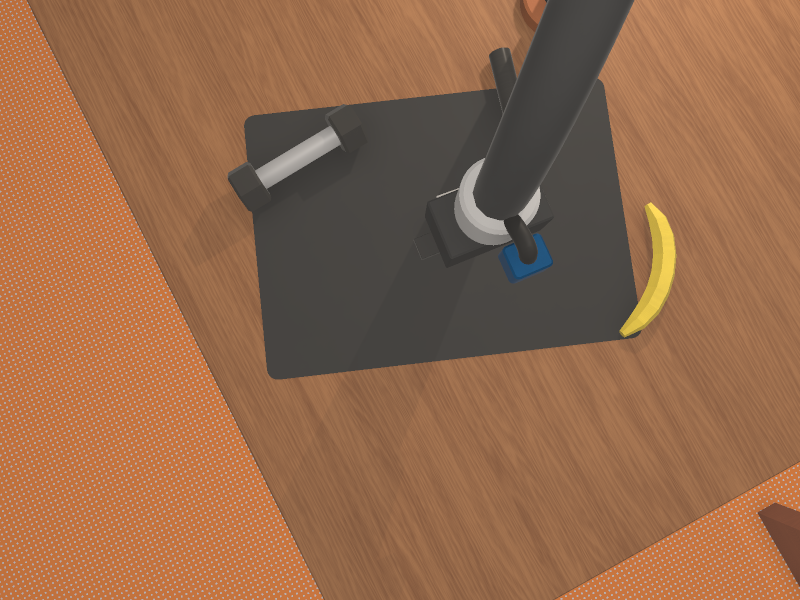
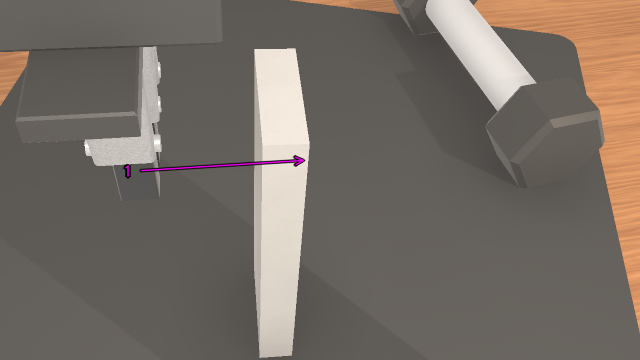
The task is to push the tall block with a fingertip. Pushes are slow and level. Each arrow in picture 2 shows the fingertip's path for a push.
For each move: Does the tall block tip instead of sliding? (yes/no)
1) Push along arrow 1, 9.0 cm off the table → yes
